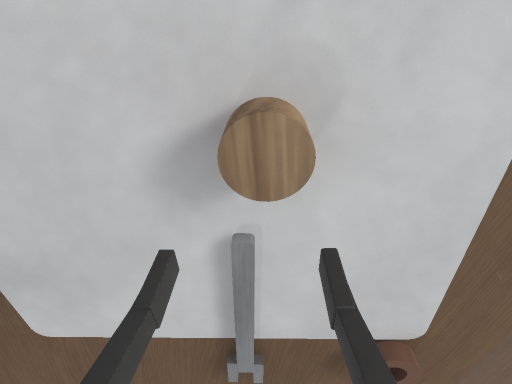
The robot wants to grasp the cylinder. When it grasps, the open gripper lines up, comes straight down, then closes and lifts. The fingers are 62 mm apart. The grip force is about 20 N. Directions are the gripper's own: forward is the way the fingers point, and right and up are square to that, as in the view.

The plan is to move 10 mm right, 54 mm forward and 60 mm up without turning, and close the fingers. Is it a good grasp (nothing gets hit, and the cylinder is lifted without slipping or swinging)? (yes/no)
no
